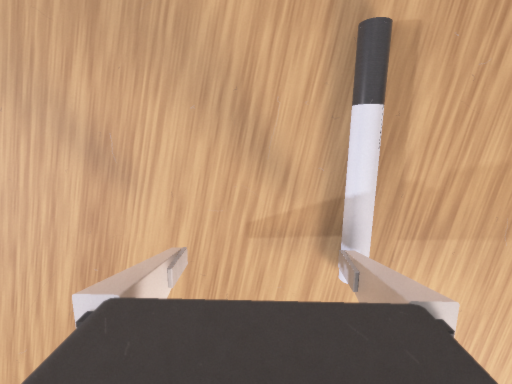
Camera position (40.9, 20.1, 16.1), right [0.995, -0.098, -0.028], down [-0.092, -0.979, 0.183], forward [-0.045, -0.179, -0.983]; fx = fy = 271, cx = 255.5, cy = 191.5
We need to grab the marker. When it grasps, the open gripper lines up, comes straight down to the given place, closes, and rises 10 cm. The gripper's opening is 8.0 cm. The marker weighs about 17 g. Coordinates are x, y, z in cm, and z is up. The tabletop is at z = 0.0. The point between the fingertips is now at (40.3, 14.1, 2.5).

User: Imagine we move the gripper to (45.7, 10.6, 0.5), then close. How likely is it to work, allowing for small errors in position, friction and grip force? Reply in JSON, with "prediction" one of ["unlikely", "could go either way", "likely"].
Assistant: {"prediction": "unlikely"}

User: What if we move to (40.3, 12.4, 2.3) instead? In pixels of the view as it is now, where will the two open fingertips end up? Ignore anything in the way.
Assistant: (193, 282) and (338, 285)

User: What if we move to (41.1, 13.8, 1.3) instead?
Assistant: (208, 250) and (347, 252)

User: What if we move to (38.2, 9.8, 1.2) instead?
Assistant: (171, 314) and (301, 317)

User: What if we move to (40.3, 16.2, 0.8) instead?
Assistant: (190, 211) and (328, 212)
